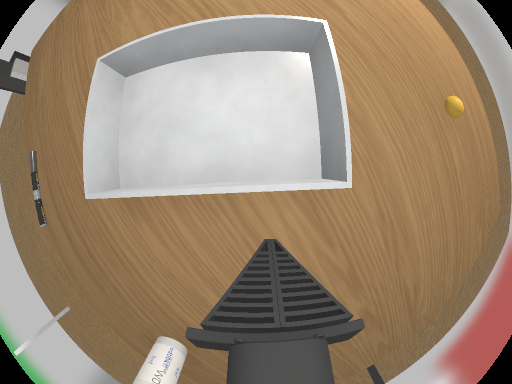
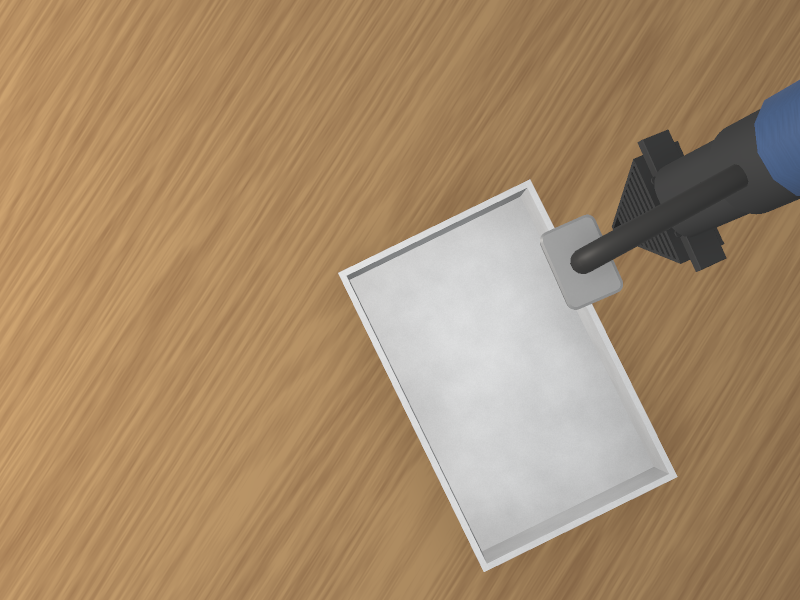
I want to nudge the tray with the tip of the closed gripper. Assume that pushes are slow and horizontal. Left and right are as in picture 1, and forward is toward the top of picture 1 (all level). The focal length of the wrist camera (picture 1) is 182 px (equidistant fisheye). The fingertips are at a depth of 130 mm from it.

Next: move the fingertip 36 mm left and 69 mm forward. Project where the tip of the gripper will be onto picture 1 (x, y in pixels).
[218, 149]

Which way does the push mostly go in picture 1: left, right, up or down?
up

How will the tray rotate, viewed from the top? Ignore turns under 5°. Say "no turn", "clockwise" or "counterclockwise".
no turn

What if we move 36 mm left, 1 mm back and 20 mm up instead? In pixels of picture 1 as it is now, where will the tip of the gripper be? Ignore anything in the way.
[216, 256]

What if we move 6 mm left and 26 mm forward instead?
[261, 209]
